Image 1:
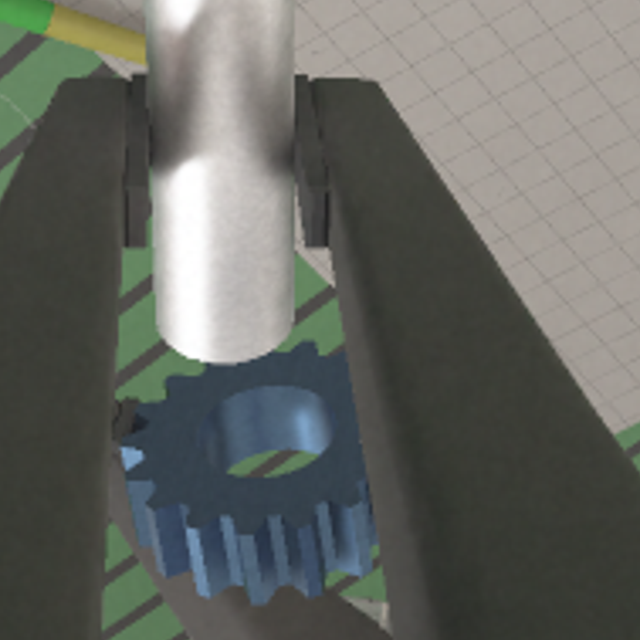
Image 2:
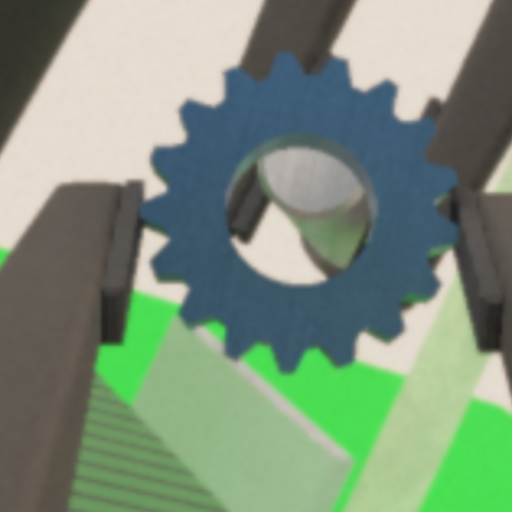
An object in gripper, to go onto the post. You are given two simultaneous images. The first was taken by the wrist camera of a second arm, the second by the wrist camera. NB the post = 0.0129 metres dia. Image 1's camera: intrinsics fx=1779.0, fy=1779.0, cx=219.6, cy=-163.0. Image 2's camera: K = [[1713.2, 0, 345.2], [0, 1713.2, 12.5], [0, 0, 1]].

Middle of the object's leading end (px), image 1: (266,429)
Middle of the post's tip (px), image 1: (225,324)
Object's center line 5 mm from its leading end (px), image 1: (273,470)
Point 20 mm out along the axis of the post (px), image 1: (228,491)
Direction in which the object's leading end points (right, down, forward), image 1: [-0.15, -0.93, -0.33]
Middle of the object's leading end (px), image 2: (298,219)
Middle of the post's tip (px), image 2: (314,162)
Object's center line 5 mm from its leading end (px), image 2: (300,212)
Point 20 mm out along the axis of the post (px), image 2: (293,129)
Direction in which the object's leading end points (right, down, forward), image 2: [-0.06, 0.25, 0.97]
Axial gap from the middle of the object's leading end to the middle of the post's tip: 19 mm
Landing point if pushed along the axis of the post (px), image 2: (318,241)
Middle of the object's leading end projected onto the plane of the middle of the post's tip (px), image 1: (265,272)

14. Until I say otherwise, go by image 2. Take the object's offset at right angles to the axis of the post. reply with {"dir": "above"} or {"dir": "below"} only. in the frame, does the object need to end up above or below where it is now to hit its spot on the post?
{"dir": "above"}

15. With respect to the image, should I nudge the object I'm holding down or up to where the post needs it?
up

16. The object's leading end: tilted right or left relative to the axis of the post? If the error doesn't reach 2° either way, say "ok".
Left

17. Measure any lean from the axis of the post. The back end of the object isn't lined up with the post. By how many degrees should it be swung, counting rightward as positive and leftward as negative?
-8.3°

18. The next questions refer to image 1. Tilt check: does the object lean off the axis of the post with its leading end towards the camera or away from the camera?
Away

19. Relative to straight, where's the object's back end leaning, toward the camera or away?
It's leaning toward the camera.
